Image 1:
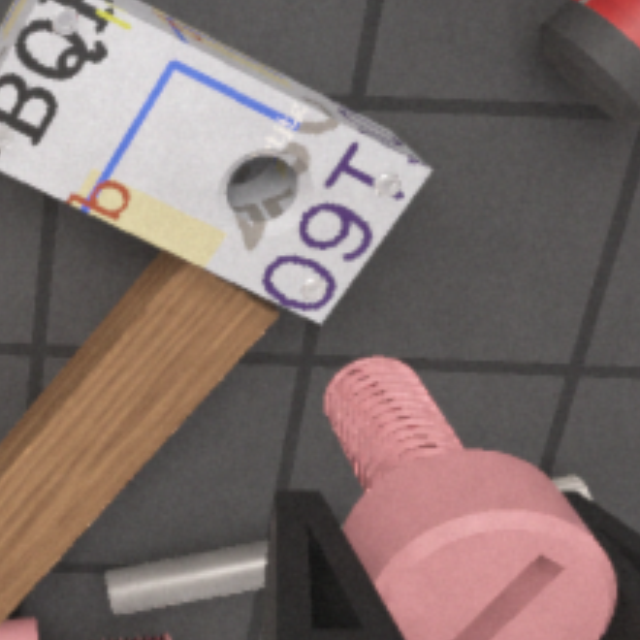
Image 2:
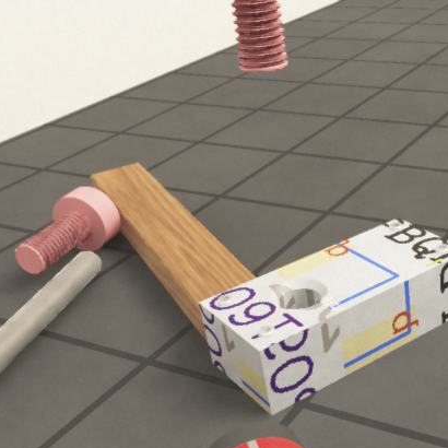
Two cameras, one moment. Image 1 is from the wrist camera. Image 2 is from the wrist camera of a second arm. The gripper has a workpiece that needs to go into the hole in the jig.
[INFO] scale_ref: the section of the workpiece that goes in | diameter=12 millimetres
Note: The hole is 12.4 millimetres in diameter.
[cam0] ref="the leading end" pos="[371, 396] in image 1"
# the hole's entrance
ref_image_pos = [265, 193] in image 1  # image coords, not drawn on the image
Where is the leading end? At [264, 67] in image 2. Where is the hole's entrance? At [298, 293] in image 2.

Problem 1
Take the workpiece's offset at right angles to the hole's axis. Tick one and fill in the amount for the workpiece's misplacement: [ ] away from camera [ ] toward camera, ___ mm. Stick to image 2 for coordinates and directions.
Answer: Away from camera, 3 mm
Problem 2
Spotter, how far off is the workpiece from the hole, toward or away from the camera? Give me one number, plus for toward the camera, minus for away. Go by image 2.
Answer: -3 mm
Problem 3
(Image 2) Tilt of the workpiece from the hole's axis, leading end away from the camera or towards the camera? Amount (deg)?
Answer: Towards, 2 deg
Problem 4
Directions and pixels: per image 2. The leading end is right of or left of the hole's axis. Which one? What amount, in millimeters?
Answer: 0 mm
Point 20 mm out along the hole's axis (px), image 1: [297, 241]
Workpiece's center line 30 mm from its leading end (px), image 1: [459, 553]
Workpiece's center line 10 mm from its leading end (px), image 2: [258, 24]
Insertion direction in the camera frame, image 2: [0.07, 0.86, 0.51]
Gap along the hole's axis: 63 mm
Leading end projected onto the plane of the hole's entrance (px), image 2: [297, 288]
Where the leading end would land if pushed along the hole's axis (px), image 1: [250, 203]
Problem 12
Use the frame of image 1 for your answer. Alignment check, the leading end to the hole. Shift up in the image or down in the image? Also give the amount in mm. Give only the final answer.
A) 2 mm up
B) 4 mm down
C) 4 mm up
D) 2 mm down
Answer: A
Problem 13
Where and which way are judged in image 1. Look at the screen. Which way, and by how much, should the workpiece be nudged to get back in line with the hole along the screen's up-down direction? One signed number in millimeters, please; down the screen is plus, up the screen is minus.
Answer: -2 mm
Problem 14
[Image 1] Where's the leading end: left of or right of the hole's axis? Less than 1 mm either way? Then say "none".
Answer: Left
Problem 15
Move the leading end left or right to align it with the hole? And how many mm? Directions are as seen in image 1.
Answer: Right, 2 mm
